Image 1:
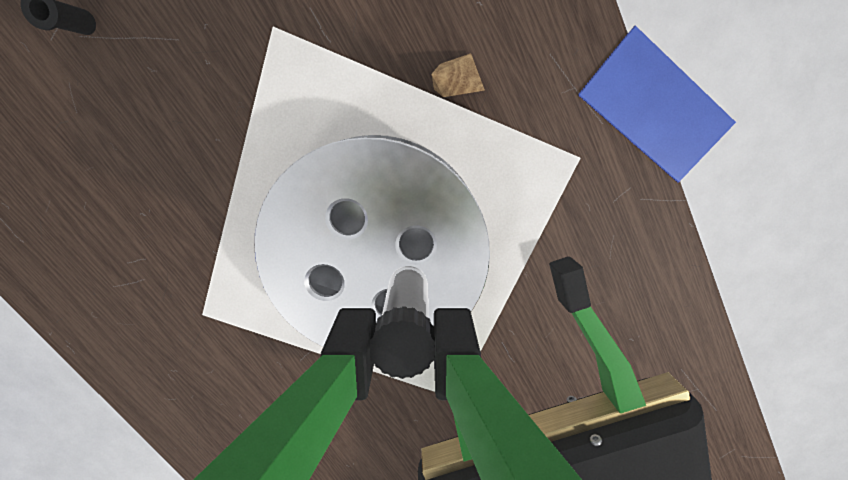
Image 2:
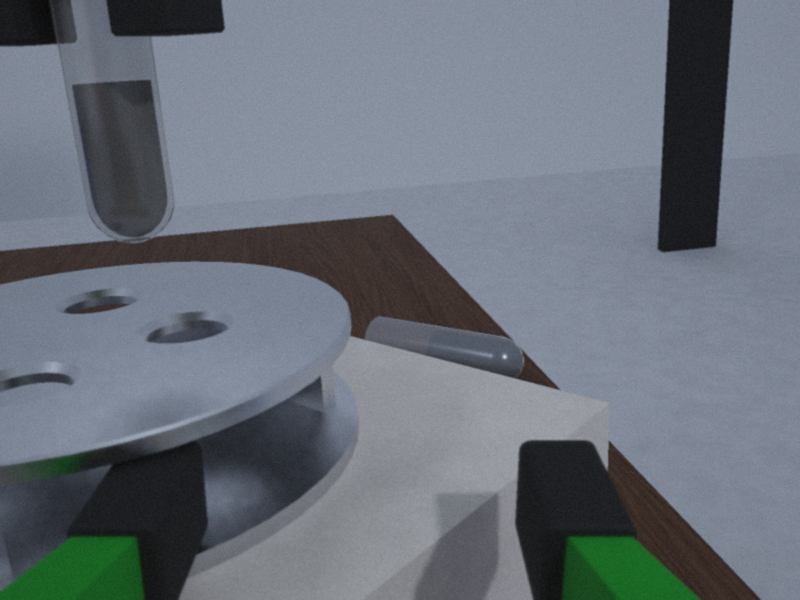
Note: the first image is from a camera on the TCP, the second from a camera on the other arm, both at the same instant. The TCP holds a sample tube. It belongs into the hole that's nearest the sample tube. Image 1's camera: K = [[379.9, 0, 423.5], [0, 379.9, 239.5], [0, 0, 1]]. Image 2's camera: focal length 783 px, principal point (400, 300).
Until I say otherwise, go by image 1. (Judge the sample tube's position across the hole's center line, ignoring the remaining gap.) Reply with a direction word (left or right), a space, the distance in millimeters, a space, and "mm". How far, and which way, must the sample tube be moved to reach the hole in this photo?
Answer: right 2 mm

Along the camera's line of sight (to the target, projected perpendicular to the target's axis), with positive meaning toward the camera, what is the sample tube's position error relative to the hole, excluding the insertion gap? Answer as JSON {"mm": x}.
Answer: {"mm": -6}
